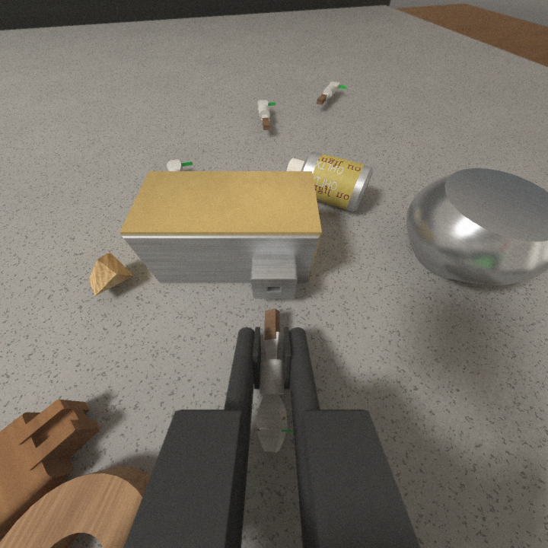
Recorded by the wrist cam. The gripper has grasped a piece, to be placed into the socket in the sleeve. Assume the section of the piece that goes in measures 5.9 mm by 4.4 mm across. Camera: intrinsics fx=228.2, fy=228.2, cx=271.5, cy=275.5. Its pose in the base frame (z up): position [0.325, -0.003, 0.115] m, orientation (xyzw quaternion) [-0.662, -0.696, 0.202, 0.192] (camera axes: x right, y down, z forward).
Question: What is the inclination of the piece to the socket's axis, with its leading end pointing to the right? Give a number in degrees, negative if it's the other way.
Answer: 0.4

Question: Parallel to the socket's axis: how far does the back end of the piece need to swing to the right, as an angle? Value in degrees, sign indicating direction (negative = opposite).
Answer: 0.4

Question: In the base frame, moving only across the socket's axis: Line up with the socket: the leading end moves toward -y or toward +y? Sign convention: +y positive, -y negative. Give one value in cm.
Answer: 0.08

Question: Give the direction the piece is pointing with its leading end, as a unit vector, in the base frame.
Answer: [-1.00, -0.04, 0.05]

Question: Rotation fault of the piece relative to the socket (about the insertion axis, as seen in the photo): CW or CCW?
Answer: CCW

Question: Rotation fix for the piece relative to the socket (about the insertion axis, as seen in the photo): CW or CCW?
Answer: CW

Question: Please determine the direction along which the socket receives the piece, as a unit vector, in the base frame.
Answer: [-1.00, -0.05, 0.00]

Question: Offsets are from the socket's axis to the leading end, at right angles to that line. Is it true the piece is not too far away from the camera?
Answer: No

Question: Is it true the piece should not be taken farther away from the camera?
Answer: Yes

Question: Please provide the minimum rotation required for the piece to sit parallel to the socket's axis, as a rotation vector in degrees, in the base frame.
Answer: [0, -3, 0]

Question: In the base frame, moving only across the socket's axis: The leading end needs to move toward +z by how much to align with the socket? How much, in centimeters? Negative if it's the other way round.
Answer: 0.84

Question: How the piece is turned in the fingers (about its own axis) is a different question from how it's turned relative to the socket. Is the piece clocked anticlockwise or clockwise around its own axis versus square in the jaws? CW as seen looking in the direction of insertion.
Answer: anticlockwise

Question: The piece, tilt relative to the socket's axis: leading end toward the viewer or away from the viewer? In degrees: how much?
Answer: 2.6 degrees toward

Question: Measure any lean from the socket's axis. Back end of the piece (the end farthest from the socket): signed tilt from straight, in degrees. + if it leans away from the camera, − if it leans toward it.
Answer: 2.6°
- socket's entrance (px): (273, 289)
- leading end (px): (272, 310)
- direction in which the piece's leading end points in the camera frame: [0.01, -0.87, 0.50]
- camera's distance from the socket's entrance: 11.0 cm
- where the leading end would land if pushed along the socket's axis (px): (272, 297)
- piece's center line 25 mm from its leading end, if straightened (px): (272, 364)
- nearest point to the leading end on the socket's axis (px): (274, 303)
